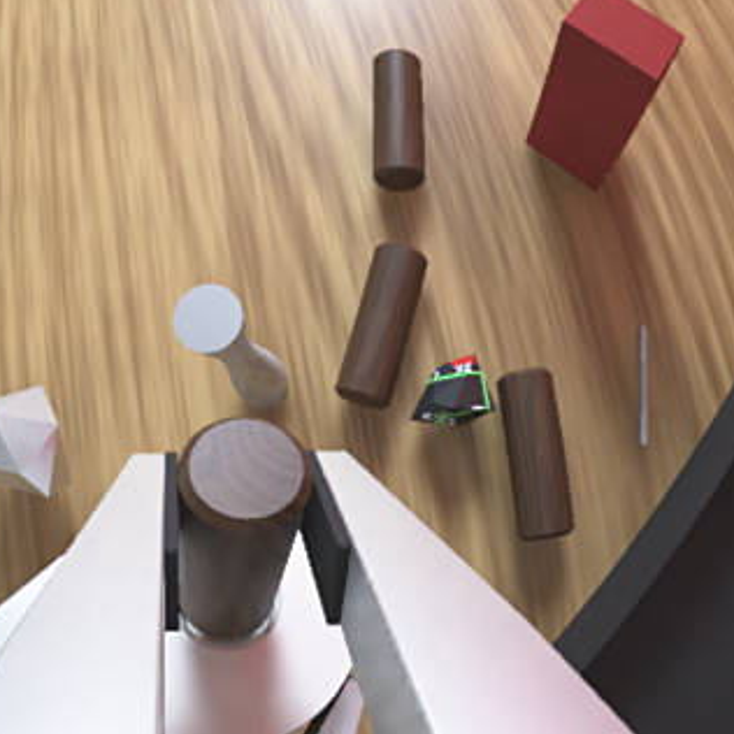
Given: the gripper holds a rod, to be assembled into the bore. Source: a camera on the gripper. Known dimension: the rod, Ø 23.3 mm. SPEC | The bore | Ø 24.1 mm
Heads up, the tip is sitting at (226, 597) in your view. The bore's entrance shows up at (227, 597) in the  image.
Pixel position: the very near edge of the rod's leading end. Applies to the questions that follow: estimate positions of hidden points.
(219, 633)
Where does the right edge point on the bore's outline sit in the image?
(274, 605)
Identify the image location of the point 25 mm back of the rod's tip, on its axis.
(232, 559)
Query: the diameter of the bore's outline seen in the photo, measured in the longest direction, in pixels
97
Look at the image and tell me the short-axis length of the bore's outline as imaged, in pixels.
89
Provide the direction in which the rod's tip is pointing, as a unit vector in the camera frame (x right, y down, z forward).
[-0.01, 0.62, 0.78]
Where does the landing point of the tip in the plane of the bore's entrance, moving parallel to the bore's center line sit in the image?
(226, 598)
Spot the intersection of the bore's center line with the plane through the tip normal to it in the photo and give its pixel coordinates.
(227, 597)
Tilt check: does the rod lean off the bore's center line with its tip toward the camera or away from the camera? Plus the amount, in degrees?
0°
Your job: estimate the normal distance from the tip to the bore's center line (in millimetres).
0.2
